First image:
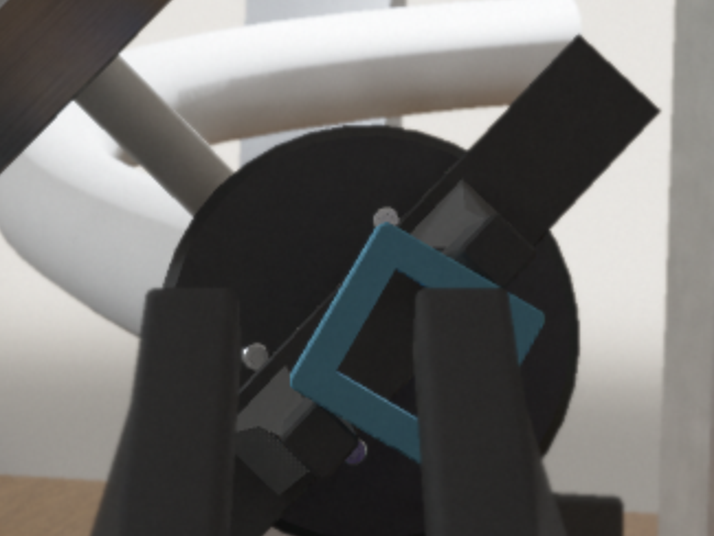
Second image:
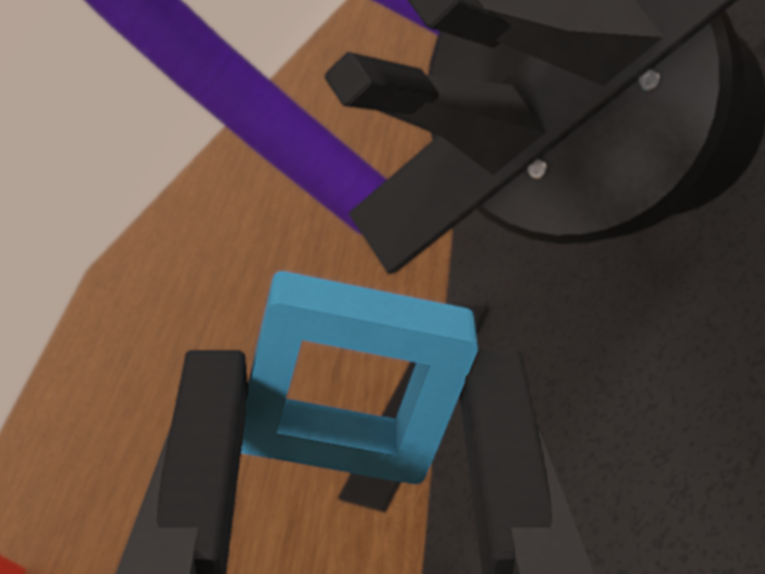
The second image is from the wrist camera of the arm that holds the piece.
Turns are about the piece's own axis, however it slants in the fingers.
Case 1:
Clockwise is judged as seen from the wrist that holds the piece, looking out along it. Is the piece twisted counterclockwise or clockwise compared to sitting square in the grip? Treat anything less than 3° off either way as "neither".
Clockwise

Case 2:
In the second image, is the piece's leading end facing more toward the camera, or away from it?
Away
